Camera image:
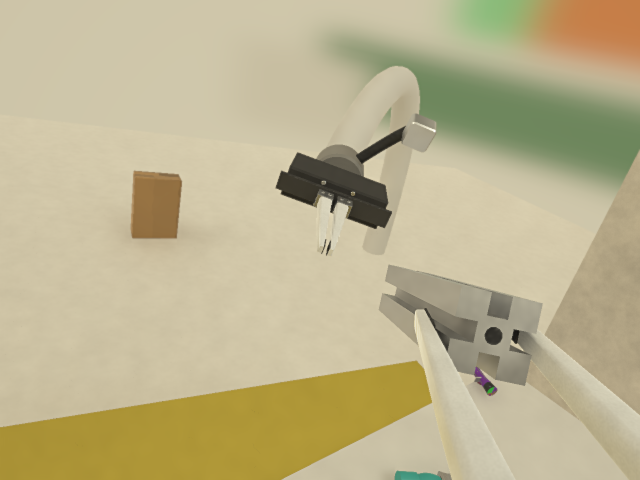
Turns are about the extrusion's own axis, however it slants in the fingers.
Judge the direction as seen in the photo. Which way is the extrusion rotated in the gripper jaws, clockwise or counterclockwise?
clockwise
